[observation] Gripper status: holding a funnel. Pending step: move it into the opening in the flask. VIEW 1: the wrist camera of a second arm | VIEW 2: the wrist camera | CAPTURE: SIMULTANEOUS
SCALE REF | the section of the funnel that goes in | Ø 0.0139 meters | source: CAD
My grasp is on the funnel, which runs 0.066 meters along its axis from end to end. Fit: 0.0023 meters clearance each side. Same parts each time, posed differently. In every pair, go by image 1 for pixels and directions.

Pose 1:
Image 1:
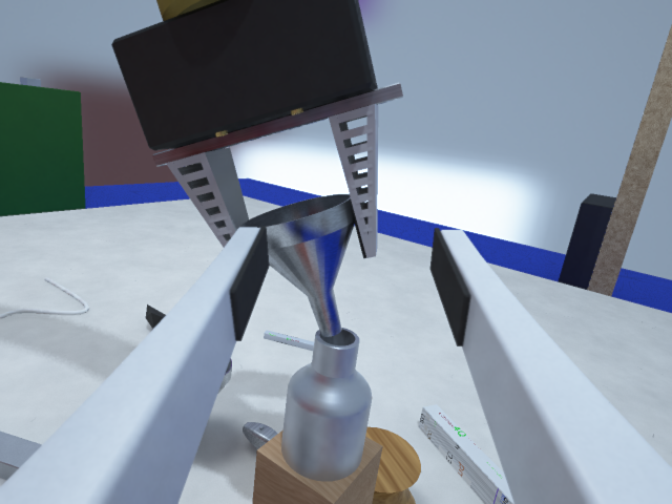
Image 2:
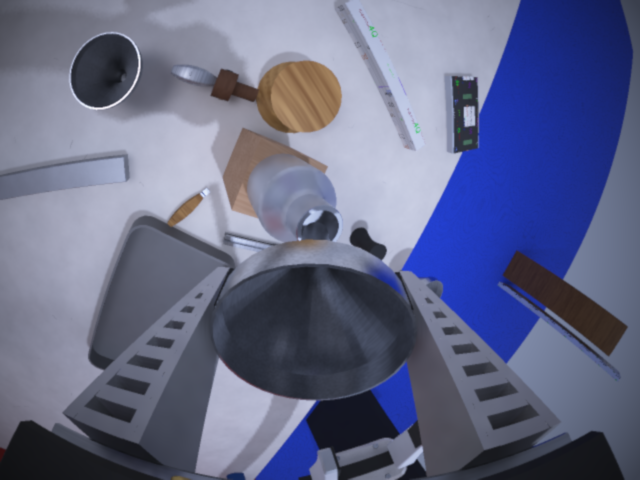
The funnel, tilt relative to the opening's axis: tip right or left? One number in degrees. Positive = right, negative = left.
22
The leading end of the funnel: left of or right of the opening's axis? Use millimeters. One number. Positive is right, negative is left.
-3.5
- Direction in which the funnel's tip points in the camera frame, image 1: [0.26, 0.93, 0.25]

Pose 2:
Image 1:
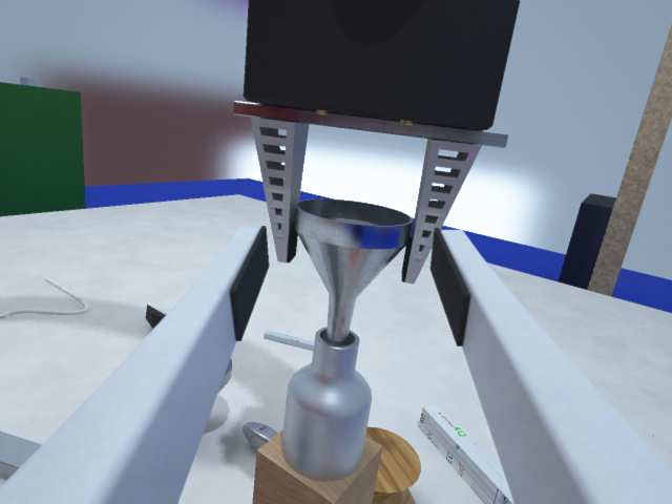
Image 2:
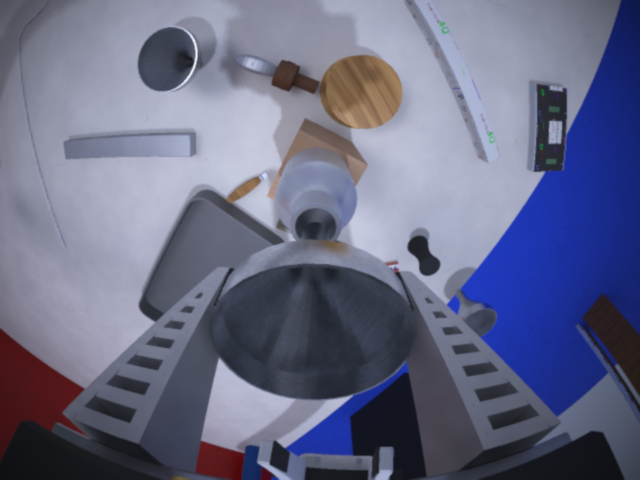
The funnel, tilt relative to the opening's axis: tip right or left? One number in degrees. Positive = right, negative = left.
0
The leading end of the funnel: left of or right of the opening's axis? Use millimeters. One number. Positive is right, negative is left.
-0.2
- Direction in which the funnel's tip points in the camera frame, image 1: [-0.12, 0.95, 0.28]

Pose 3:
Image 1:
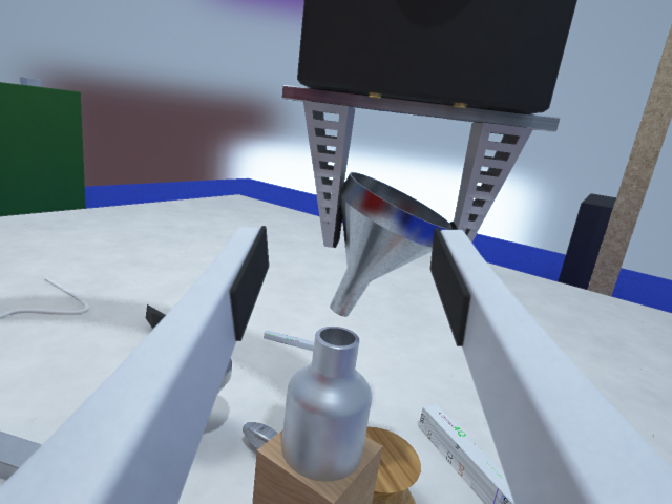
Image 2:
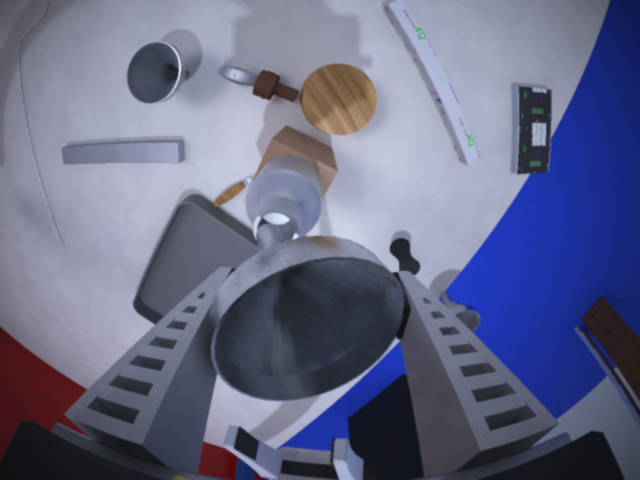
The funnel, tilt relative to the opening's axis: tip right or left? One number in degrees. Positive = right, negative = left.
-19
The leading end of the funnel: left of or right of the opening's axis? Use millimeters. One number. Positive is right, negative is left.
-1.1
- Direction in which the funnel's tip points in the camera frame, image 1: [-0.44, 0.84, 0.31]

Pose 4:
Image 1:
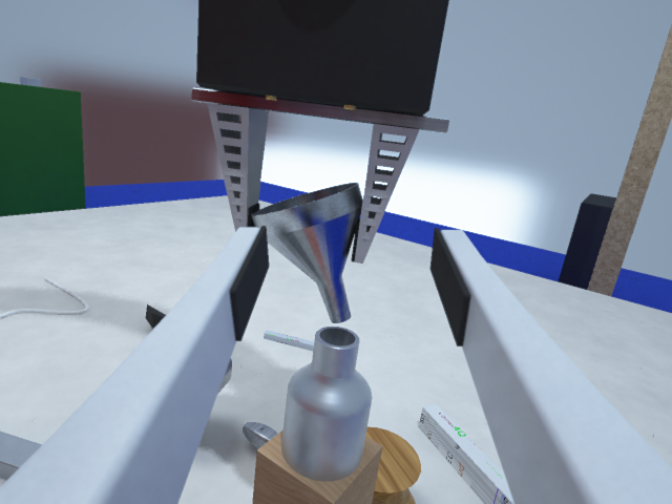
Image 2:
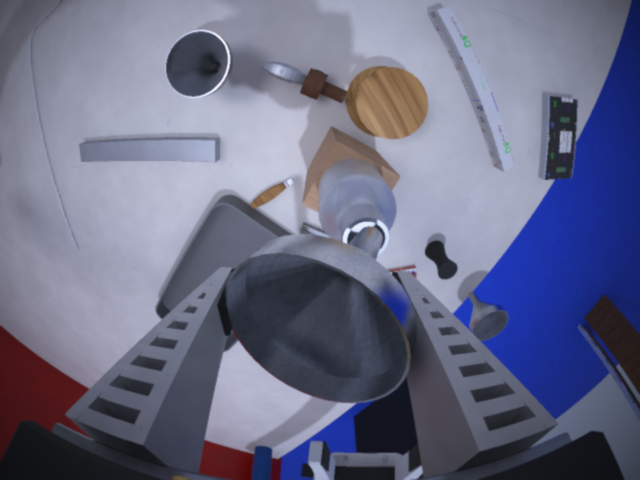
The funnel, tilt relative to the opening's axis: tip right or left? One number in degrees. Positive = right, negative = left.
23
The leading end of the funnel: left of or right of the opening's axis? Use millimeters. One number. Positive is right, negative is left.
0.5
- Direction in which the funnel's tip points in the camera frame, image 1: [0.28, 0.94, 0.21]

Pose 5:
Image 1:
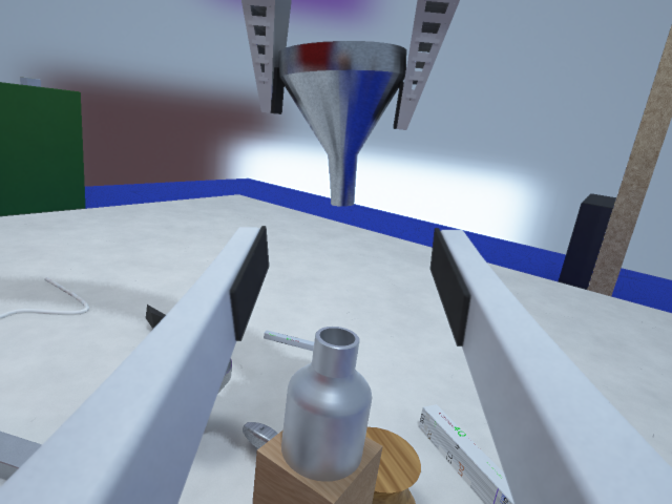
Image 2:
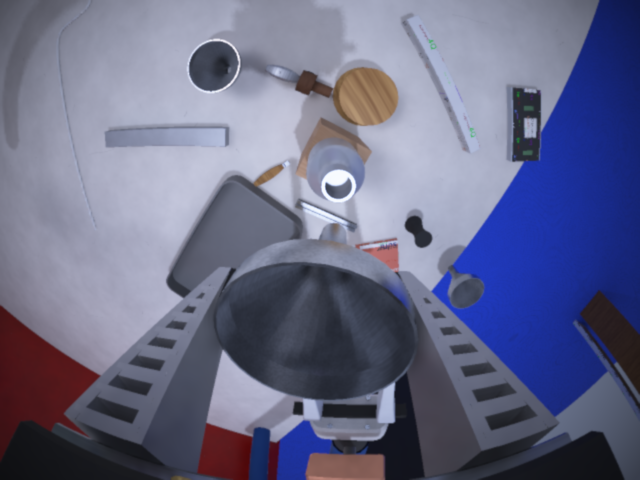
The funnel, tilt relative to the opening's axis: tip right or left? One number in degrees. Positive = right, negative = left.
8
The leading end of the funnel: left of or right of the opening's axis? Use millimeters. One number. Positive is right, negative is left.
-6.3
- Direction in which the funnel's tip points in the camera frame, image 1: [0.01, 0.96, 0.27]
